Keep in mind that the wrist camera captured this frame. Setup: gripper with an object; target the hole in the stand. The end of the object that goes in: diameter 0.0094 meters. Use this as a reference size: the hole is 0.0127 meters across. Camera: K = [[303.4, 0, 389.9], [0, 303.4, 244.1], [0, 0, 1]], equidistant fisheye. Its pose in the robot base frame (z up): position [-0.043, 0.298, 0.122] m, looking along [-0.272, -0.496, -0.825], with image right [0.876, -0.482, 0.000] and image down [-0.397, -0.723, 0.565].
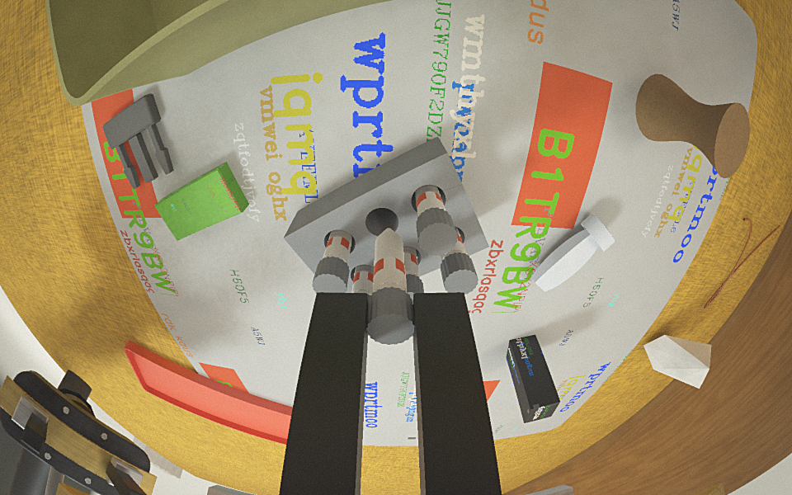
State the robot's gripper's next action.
Move the object 2.6 mm left. Then guide it straight in.
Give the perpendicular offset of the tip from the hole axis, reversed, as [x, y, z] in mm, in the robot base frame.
[-2.3, 1.2, 0.0]
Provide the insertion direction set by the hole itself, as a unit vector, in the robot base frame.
[0.00, 0.00, -1.00]
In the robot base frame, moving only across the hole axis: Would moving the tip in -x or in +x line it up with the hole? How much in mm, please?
-x, 2.3 mm
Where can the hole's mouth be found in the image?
(382, 222)
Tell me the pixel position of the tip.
(388, 230)
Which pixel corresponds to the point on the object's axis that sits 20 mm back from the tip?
(389, 264)
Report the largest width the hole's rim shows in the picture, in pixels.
34 px
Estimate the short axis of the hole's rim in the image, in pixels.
29 px
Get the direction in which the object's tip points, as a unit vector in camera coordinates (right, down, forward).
[-0.01, -0.55, 0.83]
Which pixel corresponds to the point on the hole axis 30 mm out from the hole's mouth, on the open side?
(379, 273)
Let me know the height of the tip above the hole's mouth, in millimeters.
6.0 mm
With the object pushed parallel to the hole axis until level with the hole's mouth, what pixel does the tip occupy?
(388, 222)
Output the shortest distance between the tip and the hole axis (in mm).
2.6 mm
